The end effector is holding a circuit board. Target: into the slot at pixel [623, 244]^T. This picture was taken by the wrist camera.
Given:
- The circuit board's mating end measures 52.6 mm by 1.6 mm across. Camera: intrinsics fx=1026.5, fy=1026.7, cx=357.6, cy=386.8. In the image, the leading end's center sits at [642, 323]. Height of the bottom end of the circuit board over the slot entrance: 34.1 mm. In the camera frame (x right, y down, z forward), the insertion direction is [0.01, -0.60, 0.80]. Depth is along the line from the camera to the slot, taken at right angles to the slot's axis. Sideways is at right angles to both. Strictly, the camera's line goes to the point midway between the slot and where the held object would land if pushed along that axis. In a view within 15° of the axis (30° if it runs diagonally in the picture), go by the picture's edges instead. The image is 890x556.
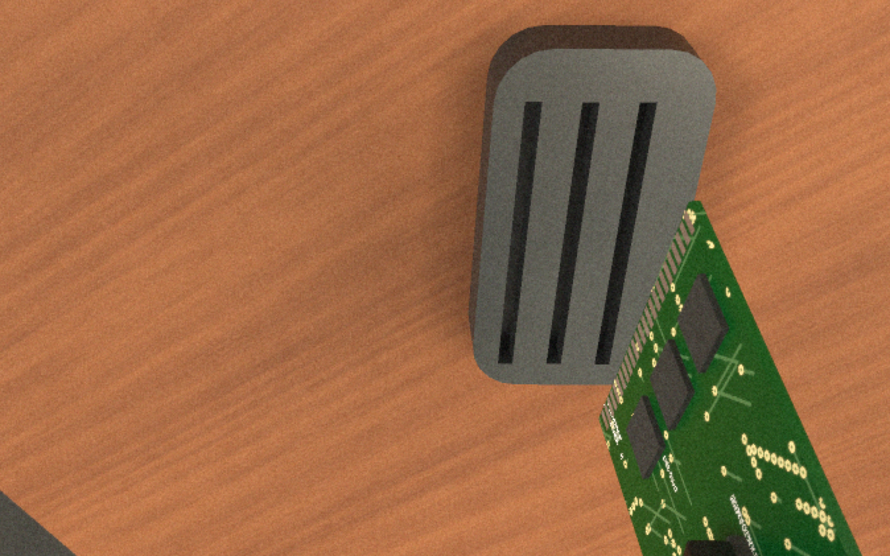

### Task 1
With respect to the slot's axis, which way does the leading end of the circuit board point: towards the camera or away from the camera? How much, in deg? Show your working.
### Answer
Leading end at [642, 323]
30 mm back along its center line: [705, 493]
If it were straight, that would be at [691, 449]
The difference has a component of 56.1 px away from the camera
At about 5.42 px/mm, that's 56.1 / 5.42 = 10.4 mm
Its rear end leans asin(10.4 / 30) = 20° that way, so its leading end points towards the camera
Answer: Towards, 20 degrees
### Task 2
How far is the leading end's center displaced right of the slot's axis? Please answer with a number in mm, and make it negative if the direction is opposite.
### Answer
-1.9
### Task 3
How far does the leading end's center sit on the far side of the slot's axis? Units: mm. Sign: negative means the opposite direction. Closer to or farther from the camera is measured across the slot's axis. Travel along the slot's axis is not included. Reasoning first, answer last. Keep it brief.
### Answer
Leading end at [642, 323], slot at [623, 244]
Gap along the axis ≈ 34.1 mm
Pushed straight in, it lands at [601, 219]
Its miss has a component of 31.5 px towards the camera
Scale that way ≈ 4.72 px/mm
Offset = 31.5 / 4.72 = 6.7 mm
Answer: -6.7
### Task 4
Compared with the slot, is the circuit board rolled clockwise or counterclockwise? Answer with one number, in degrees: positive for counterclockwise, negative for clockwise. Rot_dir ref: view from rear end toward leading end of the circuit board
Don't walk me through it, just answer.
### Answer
-1
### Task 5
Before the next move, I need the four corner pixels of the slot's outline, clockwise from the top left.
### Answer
[639, 102], [657, 102], [609, 364], [594, 364]
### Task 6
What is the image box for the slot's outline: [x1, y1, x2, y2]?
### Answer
[594, 102, 657, 364]
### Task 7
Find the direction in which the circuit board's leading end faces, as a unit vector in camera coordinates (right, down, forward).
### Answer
[-0.14, -0.81, 0.56]
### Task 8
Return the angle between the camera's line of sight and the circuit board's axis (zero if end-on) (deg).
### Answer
56 degrees
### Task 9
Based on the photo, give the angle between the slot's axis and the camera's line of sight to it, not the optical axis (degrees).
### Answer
32 degrees
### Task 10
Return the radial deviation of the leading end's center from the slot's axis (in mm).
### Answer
6.9 mm
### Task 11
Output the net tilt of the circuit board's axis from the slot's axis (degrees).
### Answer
20 degrees
